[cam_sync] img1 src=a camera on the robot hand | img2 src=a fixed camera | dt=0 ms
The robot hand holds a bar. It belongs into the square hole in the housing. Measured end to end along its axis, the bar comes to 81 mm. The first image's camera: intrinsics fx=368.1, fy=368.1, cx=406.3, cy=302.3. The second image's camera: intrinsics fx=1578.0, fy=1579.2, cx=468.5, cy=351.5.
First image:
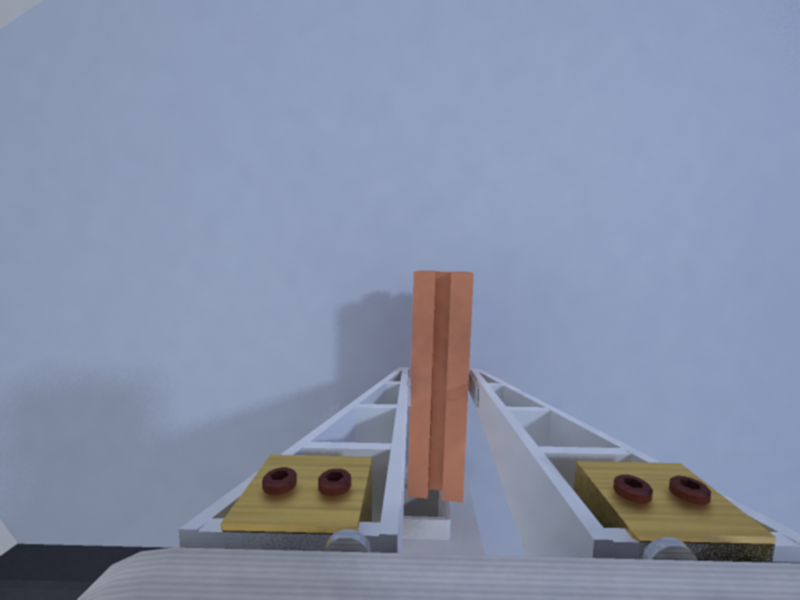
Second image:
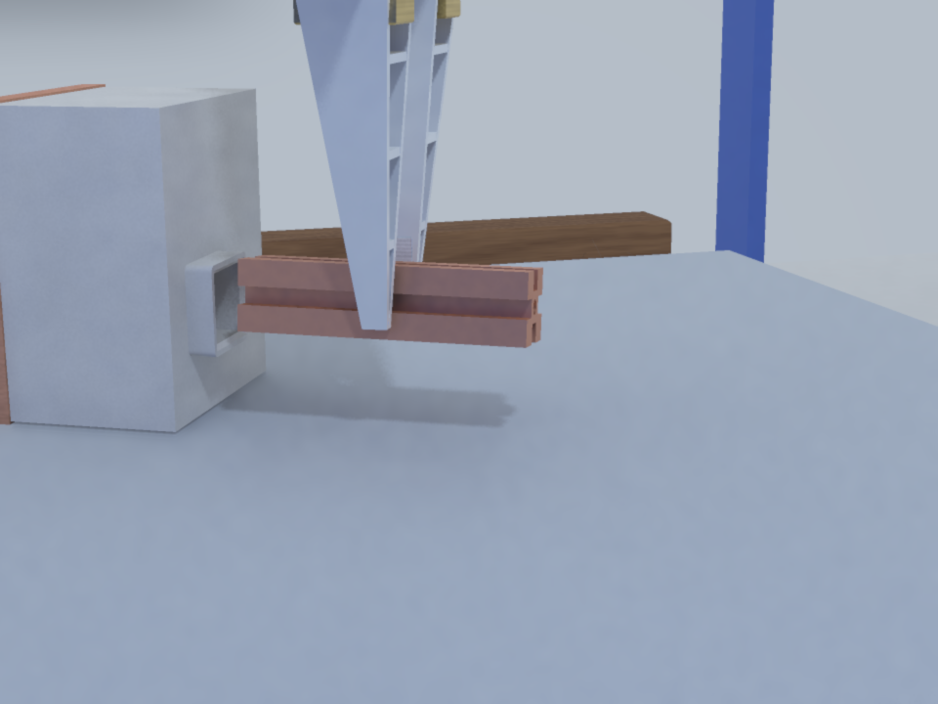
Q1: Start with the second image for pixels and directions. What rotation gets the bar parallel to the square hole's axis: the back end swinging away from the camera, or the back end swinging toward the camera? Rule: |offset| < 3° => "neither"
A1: neither
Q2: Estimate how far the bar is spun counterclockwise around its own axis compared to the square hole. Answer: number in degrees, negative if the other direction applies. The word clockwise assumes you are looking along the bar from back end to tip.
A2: -7
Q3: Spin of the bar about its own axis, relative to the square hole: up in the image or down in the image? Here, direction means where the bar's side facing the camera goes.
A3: up
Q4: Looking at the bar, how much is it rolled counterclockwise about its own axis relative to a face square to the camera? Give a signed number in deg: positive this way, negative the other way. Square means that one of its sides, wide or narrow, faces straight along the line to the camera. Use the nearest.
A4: +5
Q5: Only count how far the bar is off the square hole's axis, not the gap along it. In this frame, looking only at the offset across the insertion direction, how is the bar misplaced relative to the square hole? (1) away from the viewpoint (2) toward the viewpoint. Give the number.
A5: 2
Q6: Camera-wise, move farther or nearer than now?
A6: Farther
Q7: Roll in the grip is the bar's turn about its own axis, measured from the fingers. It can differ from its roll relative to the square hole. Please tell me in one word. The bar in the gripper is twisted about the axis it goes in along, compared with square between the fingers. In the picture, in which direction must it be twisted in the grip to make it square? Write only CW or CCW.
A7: CCW
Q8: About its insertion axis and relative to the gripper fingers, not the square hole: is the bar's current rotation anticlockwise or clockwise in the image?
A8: clockwise
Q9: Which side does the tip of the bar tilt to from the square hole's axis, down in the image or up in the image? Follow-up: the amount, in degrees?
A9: 0°
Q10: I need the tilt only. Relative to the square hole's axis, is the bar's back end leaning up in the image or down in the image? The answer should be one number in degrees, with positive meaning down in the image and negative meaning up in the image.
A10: 0
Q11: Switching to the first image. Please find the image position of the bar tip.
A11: (436, 482)
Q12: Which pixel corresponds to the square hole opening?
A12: (415, 496)
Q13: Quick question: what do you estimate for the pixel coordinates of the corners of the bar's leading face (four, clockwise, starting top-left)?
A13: (413, 466), (462, 471), (463, 502), (407, 496)
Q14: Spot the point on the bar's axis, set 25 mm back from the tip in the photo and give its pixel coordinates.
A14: (438, 421)
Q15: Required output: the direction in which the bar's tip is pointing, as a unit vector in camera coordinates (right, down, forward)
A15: [-0.03, 0.99, 0.11]
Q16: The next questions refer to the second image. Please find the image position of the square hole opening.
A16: (230, 303)
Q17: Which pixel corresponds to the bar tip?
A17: (251, 292)
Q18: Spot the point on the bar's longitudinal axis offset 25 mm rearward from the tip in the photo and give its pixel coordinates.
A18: (335, 296)
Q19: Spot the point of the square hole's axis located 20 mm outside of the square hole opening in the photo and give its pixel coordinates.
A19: (296, 306)
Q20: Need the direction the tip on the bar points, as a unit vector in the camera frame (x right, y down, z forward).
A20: [-0.97, -0.06, 0.23]
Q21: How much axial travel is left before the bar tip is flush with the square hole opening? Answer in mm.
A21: 9.4 mm
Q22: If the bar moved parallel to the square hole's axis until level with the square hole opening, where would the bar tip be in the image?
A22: (219, 291)
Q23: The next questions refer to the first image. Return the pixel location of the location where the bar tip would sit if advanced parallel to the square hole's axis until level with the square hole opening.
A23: (435, 505)
